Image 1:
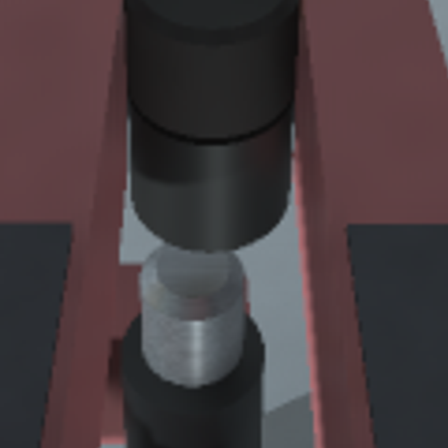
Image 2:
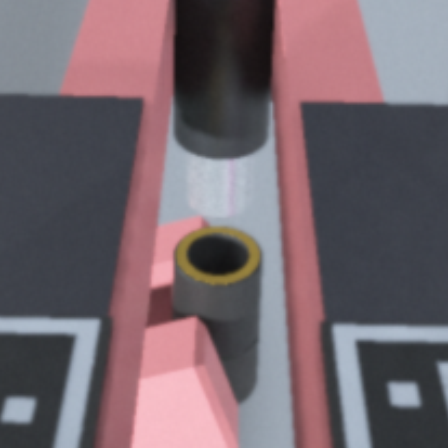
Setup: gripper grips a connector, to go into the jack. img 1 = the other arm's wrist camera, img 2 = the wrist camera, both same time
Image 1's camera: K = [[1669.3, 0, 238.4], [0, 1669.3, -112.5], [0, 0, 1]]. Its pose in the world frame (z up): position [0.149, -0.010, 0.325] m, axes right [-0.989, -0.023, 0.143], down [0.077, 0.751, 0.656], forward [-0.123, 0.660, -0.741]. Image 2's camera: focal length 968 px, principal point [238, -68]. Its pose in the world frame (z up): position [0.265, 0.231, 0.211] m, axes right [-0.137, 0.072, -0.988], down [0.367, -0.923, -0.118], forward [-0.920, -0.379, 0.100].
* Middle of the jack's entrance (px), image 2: [218, 254]
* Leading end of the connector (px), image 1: [192, 267]
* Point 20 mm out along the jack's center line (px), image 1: [209, 319]
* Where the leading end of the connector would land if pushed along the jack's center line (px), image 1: [192, 191]
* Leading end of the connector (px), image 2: [219, 204]
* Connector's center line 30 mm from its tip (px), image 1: [192, 437]
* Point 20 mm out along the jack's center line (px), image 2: [220, 154]
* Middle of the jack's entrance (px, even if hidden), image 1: [210, 192]
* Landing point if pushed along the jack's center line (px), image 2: [218, 260]
